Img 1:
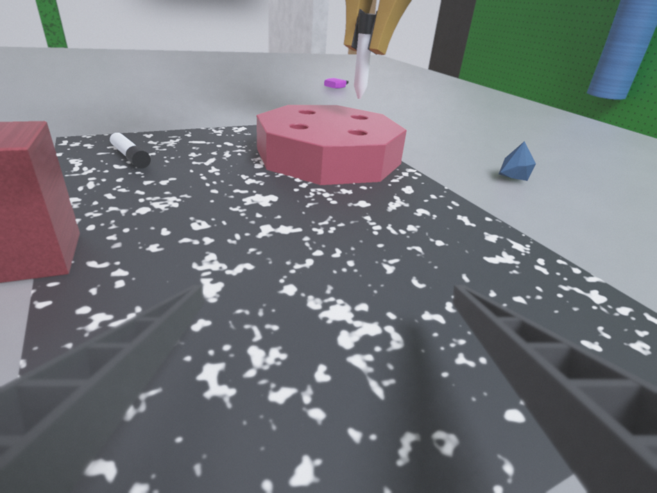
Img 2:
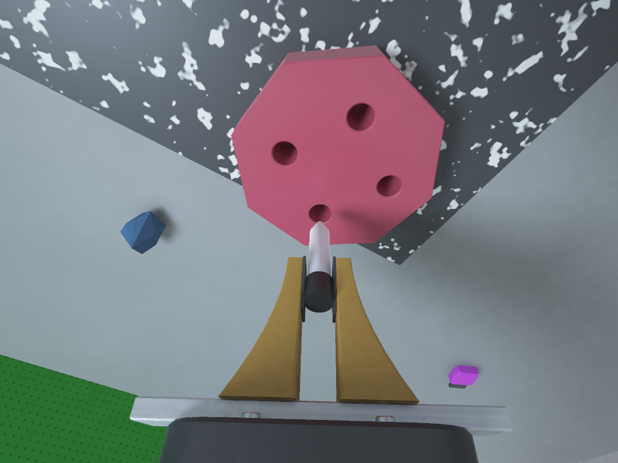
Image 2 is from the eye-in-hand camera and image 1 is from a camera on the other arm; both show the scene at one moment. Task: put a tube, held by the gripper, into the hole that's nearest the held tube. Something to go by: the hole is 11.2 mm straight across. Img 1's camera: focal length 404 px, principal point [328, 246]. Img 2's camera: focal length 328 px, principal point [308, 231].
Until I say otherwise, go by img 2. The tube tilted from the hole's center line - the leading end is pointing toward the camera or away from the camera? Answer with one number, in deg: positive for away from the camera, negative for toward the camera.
1
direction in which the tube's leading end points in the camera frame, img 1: [-0.06, 0.84, 0.55]
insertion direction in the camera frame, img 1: [-0.07, 0.84, 0.53]
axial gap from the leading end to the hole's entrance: 12.7 mm
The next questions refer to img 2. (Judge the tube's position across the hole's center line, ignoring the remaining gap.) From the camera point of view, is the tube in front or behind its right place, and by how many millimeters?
In front, 4.0 mm
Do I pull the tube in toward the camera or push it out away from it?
Push it out away from the camera, 4.0 mm.
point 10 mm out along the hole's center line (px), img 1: [361, 101]
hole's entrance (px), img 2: [320, 214]
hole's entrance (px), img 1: [359, 117]
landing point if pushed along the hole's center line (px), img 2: [319, 207]
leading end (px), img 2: [319, 222]
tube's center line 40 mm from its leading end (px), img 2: [319, 286]
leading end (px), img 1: [359, 98]
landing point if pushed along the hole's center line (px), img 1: [356, 118]
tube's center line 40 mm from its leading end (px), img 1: [366, 28]
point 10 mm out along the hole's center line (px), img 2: [320, 226]
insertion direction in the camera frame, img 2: [0.03, -0.61, 0.79]
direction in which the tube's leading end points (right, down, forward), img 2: [0.03, -0.59, 0.81]
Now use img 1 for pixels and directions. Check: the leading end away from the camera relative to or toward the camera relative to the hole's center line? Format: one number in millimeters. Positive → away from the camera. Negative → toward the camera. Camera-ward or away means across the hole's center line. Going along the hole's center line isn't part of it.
-3.7
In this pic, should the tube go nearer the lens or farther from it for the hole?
Farther
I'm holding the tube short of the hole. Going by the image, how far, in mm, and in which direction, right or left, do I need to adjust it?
1.6 mm, right
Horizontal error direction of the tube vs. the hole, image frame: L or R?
L
